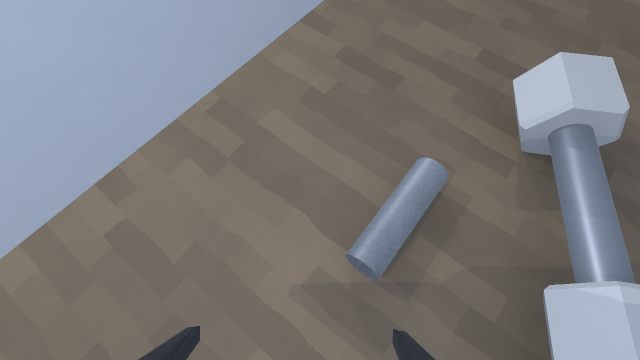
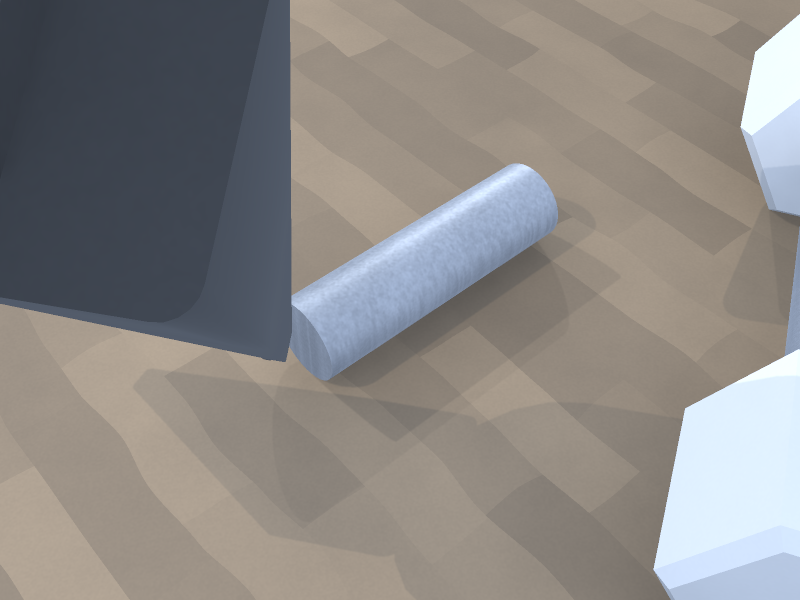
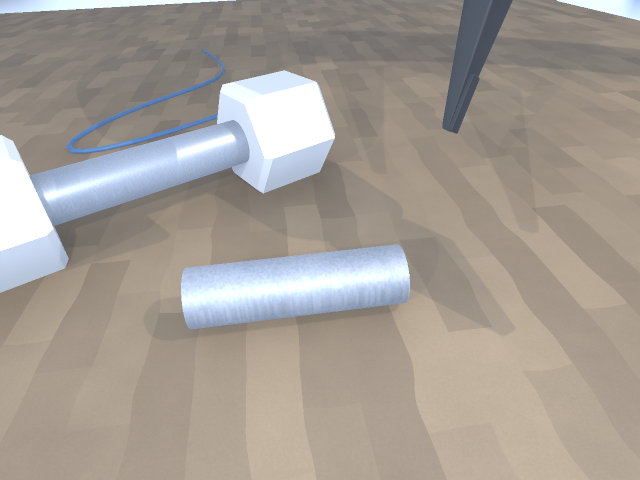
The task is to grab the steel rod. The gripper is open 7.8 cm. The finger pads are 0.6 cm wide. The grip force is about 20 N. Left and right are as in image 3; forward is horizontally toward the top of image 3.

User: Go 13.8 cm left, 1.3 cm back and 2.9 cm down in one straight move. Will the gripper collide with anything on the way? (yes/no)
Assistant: no
